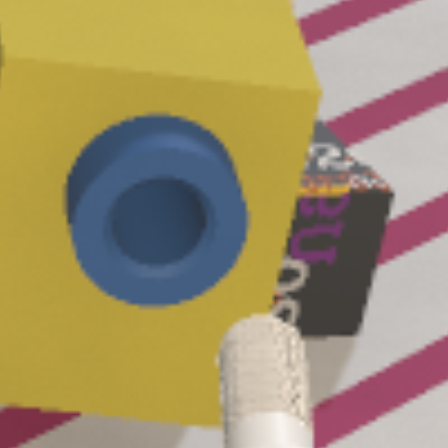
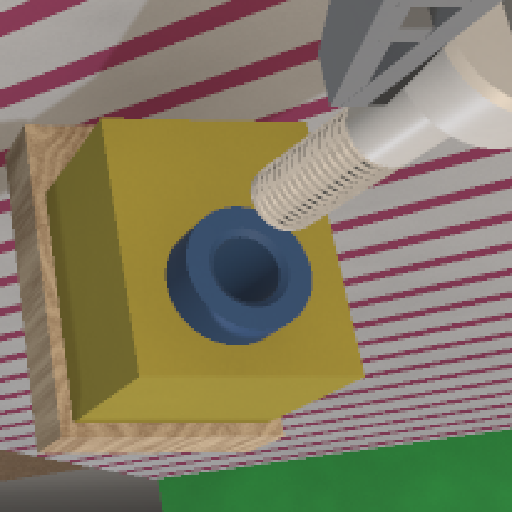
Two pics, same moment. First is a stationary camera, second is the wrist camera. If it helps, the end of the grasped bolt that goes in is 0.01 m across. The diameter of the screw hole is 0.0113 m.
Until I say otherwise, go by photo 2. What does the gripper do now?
Swing the grasped bolt's rear end 6° left, pivoting on its tip. Move the grasped bolt 8.3 mm right. Then slide it straight in.
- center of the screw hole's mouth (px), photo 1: x=160, y=228
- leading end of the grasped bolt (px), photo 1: x=261, y=352
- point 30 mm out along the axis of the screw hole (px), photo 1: x=189, y=341
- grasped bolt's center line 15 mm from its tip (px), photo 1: x=265, y=412
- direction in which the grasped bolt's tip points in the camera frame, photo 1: [0.13, -0.51, 0.85]
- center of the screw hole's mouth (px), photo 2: x=249, y=266
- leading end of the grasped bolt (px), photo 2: x=280, y=199
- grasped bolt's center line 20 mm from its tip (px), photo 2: x=362, y=144
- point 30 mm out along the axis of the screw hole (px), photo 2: x=334, y=202
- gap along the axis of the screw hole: 30.5 mm
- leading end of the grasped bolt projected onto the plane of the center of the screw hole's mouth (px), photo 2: x=200, y=266
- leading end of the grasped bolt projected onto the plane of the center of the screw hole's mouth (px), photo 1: x=227, y=236
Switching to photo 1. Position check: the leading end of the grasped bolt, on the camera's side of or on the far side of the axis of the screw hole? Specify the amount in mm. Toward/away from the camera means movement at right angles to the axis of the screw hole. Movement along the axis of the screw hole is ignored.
3.6 mm to the far side
